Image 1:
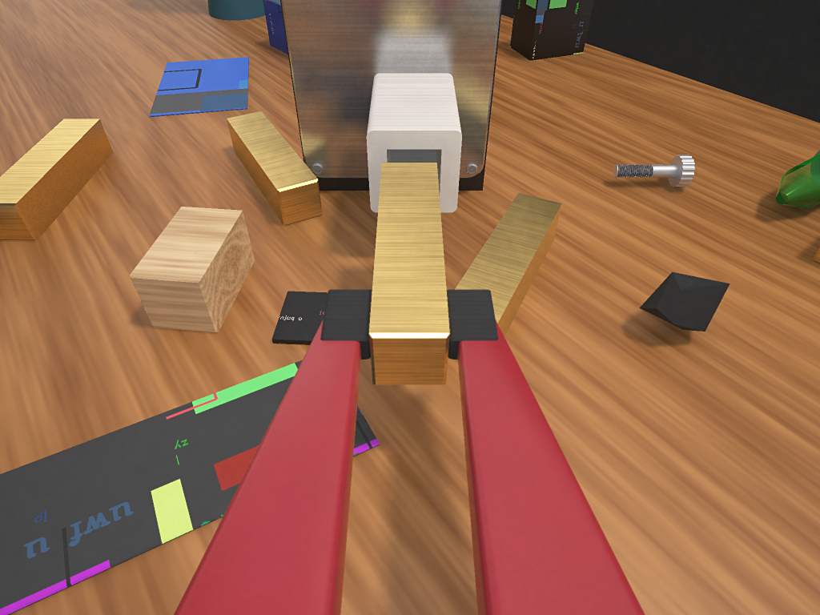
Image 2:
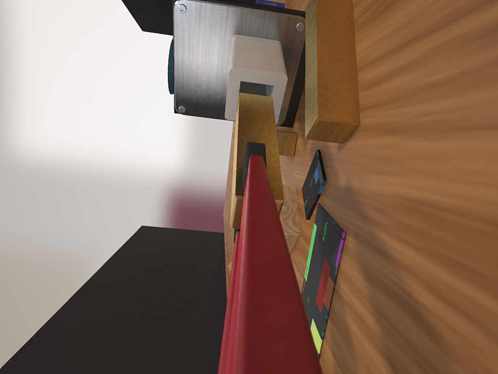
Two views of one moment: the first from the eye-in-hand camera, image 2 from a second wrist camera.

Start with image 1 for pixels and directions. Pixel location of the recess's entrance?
(414, 173)

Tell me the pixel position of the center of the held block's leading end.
(409, 185)

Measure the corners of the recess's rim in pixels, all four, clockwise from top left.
(386, 149), (441, 149), (439, 197), (388, 197)

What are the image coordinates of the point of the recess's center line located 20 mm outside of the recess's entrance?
(414, 206)

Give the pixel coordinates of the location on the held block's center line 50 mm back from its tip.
(409, 284)

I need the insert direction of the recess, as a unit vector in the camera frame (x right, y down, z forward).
[0.00, -0.69, 0.73]

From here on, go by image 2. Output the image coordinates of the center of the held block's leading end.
(253, 108)

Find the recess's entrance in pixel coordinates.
(254, 98)

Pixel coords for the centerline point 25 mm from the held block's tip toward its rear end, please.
(254, 135)

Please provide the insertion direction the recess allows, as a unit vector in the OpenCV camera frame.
[0.00, -0.69, 0.73]

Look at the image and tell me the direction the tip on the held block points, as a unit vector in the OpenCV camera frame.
[0.00, -0.69, 0.73]

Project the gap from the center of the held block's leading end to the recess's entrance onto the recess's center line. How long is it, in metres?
0.008 m

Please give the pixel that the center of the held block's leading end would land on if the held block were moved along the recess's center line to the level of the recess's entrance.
(253, 101)

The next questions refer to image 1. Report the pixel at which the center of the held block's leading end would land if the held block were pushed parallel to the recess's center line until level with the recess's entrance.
(409, 172)

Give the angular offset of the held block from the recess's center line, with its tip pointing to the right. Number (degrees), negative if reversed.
0.0

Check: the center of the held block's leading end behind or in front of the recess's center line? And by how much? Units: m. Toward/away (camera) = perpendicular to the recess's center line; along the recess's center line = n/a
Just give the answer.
0.000 m

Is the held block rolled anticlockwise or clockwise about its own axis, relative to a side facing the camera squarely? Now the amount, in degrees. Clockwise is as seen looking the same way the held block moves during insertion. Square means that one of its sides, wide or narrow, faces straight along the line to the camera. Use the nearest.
0.0 degrees

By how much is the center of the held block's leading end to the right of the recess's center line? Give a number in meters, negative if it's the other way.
-0.002

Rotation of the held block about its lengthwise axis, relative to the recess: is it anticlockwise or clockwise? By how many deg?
0.0 degrees

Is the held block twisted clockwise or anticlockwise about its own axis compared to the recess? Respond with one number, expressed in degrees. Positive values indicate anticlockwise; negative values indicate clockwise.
0.0

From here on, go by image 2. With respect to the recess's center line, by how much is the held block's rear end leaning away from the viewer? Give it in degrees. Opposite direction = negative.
0.0
